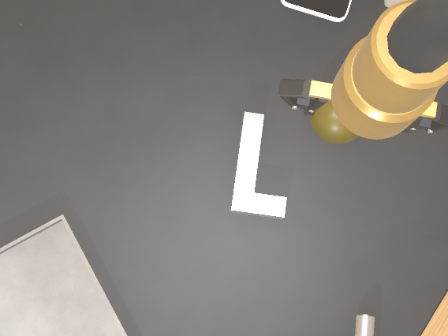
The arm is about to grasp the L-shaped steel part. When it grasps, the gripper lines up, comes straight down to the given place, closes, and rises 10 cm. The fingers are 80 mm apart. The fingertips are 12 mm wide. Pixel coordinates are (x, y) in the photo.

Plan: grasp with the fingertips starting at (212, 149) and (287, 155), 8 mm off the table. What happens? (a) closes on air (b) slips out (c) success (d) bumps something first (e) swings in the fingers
c
